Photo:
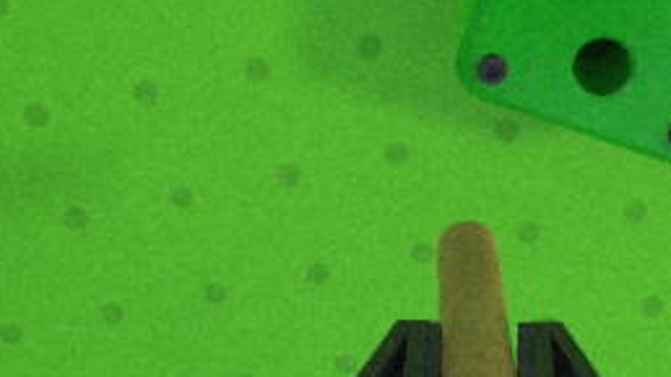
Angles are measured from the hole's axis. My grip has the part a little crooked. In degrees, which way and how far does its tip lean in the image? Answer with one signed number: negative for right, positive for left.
3°
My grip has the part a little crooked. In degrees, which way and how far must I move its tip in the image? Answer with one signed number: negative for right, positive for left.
-3°
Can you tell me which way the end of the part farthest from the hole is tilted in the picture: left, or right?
Right
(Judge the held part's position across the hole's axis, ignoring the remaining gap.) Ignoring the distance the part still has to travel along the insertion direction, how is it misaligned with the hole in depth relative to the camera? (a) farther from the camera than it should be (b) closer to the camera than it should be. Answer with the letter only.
a
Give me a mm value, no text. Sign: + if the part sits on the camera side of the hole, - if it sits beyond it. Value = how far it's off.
-11.6
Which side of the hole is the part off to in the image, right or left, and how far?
Left, 20.9 mm
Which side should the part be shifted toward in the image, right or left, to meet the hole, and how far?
Right, 20.9 mm
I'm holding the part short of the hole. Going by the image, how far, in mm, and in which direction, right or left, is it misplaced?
20.9 mm, left
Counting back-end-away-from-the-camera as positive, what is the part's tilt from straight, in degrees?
-2 degrees
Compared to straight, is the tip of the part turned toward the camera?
No
